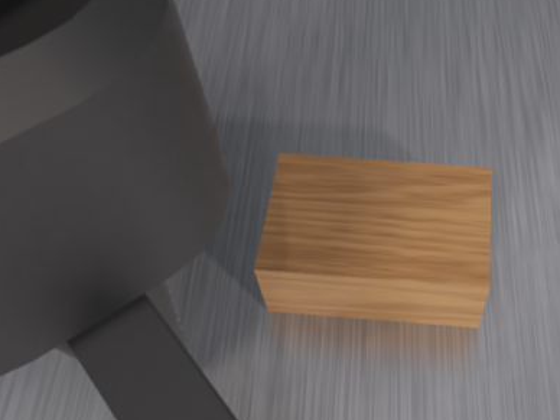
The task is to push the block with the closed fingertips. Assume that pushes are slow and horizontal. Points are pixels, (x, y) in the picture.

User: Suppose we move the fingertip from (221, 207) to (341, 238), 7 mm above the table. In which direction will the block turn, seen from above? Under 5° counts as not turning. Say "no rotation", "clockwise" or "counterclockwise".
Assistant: no rotation
